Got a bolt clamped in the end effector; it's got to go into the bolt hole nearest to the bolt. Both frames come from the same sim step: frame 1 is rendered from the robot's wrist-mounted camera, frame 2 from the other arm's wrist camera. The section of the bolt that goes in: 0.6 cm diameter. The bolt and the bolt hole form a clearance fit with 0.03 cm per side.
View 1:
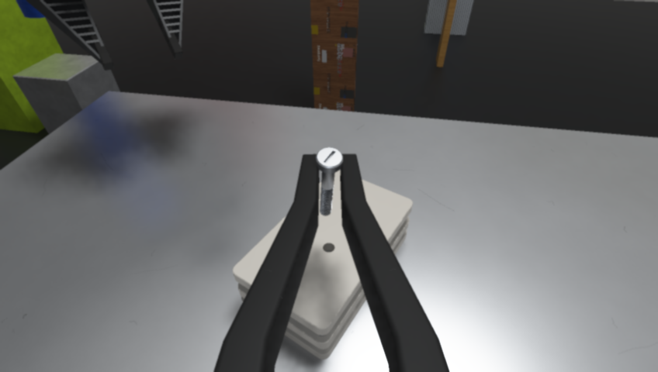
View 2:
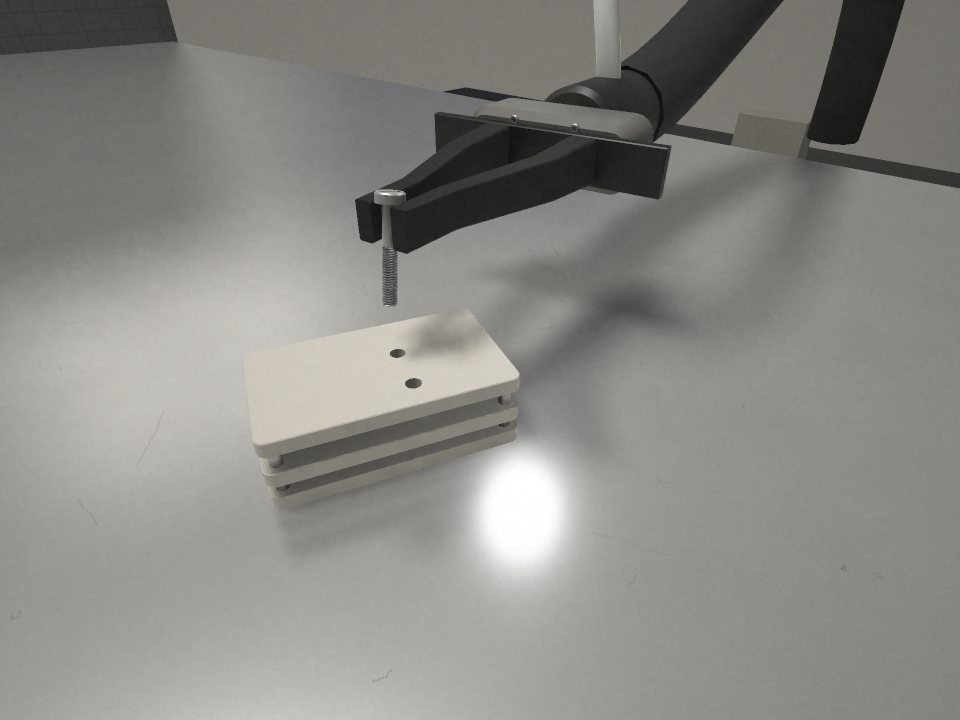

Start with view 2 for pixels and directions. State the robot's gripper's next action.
Tilt the bolt's back end 5.7° left and 10.7° to the near side, pivoting on its leading end. Move the bolt 1.1 mm right and 3.4 mm to the far side. Then push it straight in.
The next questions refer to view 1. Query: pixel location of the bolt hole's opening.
(328, 247)
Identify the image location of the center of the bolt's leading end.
(325, 211)
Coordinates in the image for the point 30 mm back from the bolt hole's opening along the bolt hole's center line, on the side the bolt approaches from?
(328, 209)
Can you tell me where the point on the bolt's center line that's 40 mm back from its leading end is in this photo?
(329, 160)
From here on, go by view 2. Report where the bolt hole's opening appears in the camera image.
(397, 353)
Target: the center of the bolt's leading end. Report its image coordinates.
(389, 304)
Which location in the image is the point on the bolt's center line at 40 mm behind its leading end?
(389, 198)
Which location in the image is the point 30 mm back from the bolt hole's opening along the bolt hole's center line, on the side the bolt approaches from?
(391, 289)
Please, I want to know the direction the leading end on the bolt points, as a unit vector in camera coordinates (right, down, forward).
[-0.06, 0.92, 0.40]
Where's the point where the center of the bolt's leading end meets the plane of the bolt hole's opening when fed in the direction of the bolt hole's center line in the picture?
(395, 358)
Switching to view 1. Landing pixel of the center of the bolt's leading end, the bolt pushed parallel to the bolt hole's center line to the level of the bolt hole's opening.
(326, 242)
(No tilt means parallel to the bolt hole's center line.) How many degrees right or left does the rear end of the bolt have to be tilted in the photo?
3.1° left.
